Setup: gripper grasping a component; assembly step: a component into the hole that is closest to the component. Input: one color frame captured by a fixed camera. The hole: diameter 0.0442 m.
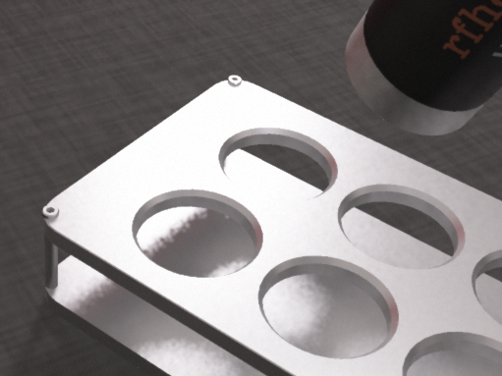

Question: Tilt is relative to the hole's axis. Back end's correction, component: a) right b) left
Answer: b

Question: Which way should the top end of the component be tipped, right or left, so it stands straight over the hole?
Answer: It should be tipped left.

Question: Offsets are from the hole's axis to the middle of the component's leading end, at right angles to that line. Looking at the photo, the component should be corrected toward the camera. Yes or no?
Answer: Yes

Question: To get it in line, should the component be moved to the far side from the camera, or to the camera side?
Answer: To the camera side, 3.0 mm.

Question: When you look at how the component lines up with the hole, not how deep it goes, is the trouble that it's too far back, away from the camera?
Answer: Yes

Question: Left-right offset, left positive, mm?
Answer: -2.8 mm

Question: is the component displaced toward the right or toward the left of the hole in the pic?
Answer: toward the right

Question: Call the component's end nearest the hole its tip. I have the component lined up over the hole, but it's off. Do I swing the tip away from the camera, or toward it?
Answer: Toward the camera.

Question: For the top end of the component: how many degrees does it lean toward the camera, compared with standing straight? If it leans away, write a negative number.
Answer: +14.2°

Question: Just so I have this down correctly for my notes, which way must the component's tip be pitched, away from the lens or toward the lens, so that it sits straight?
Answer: Toward
